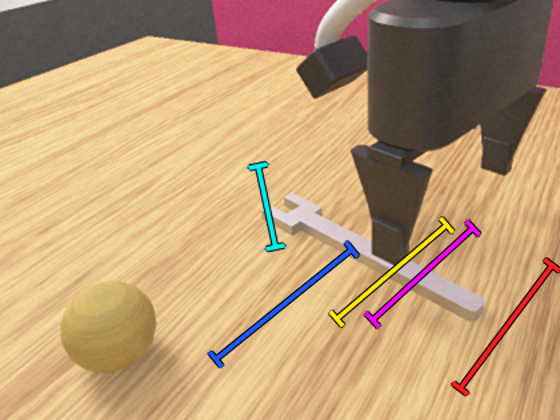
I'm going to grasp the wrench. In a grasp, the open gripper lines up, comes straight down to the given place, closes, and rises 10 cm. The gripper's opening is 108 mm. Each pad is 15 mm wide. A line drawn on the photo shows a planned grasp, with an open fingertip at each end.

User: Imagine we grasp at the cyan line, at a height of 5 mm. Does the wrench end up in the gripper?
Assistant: No.
